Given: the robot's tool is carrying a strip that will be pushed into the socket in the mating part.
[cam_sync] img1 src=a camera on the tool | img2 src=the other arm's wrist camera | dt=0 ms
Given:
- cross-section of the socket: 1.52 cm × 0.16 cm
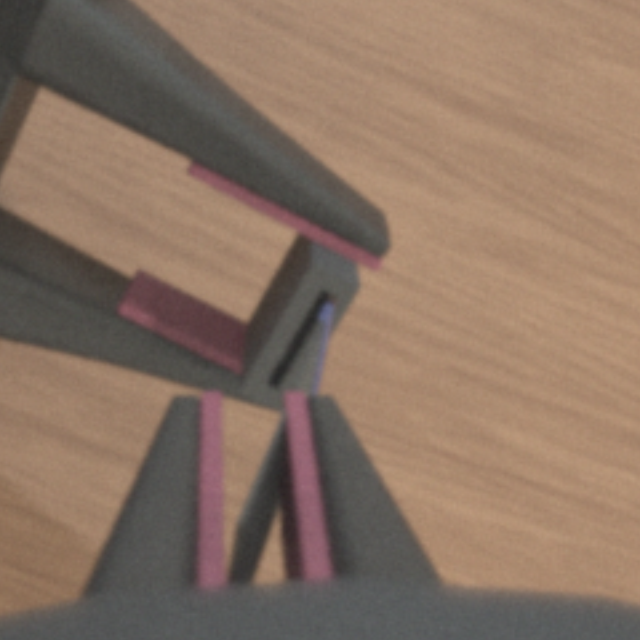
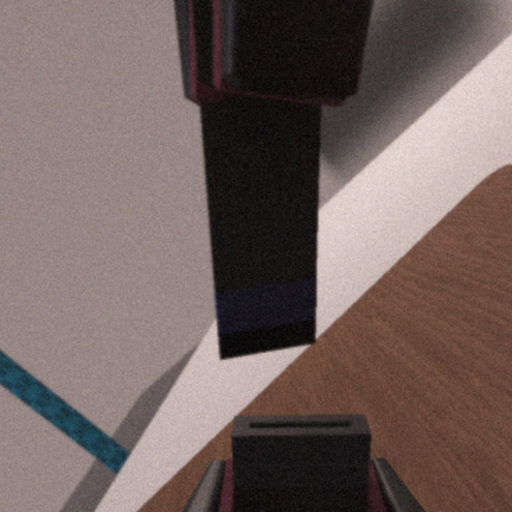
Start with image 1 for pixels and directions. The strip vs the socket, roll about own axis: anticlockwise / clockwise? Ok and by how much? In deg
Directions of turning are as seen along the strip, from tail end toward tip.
anticlockwise, 19°
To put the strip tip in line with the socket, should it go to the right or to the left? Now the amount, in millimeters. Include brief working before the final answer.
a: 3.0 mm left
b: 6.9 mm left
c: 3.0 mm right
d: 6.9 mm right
Tip at [323, 351], socket at [298, 341]
Gap along the axis ≈ 11.5 mm
Pushed straight in, it lands at [321, 314]
Its miss has a component of 23.7 px to the right
Scale that way ≈ 7.82 px/mm
Offset = 23.7 / 7.82 = 3.0 mm
Answer: a
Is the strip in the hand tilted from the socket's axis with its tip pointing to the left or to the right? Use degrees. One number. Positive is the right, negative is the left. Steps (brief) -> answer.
Tip at [323, 351]
50 mm back along its center line: [239, 572]
If it were straight, that would be at [335, 626]
The difference has a component of 94.2 px to the left
At about 13.37 px/mm, that's 94.2 / 13.37 = 7.0 mm
Its tail end leans asin(7.0 / 50) = 8° that way, so its tip points to the right
Answer: +8
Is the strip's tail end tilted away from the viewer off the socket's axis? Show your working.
Tip at [323, 351]
50 mm back along its center line: [239, 572]
If it were straight, that would be at [335, 626]
The difference has a component of 47.4 px toward the viewer
At about 11.09 px/mm, that's 47.4 / 11.09 = 4.3 mm
Its tail end leans asin(4.3 / 50) = 5° that way, so its tip points away from the viewer
Answer: no
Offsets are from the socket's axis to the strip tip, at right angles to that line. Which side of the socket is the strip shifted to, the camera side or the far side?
The camera side, 3.6 mm.
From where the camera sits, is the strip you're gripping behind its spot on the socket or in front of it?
In front
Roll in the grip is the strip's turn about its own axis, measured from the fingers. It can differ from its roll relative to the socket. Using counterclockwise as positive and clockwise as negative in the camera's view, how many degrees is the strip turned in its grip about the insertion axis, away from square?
-8°
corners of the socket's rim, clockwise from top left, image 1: [321, 290], [332, 295], [276, 390], [265, 385]
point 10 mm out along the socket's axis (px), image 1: [298, 374]
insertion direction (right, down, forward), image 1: [0.08, -0.36, 0.93]
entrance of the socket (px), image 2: [300, 424]
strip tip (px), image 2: [268, 350]
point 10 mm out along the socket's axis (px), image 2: [300, 361]
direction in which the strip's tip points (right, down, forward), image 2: [0.00, 0.84, 0.55]
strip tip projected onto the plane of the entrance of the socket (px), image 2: [269, 422]
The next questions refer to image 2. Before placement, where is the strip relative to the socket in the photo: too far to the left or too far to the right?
It's too far to the left.
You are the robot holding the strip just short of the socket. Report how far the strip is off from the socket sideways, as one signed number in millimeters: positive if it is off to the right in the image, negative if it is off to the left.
-4.7 mm
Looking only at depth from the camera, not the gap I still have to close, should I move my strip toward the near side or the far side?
Toward the near side.
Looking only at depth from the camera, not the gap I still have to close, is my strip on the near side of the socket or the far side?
It's on the far side.
